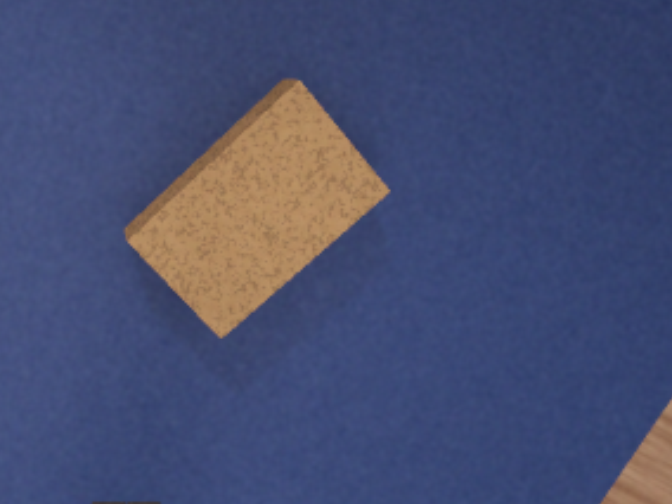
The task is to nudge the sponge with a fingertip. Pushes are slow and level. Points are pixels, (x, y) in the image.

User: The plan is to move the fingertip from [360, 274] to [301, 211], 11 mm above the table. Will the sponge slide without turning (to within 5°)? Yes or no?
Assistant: No
